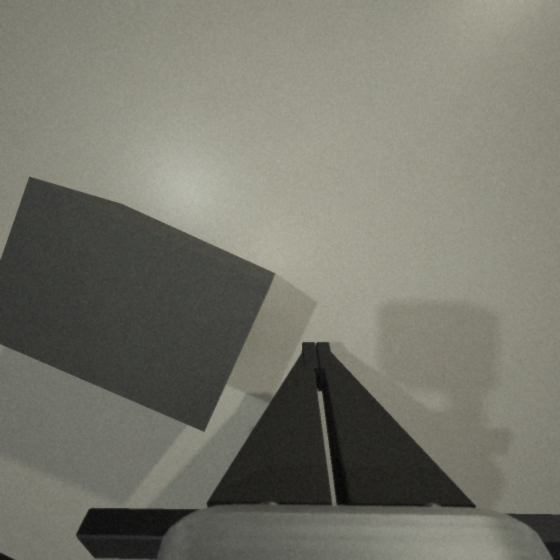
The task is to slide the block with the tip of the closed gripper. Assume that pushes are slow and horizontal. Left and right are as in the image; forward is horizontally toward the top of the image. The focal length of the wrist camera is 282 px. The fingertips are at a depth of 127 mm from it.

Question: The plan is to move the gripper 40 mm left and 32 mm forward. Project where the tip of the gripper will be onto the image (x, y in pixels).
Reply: [224, 283]

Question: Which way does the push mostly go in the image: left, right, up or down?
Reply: left

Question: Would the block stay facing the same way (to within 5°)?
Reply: No.

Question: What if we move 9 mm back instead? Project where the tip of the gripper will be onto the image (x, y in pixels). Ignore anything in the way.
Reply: [314, 372]

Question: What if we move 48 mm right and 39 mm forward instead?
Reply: [425, 266]

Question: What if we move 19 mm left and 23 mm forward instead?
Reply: [272, 303]

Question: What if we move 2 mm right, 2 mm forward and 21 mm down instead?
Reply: [314, 336]

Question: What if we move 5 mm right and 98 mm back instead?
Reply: [322, 550]
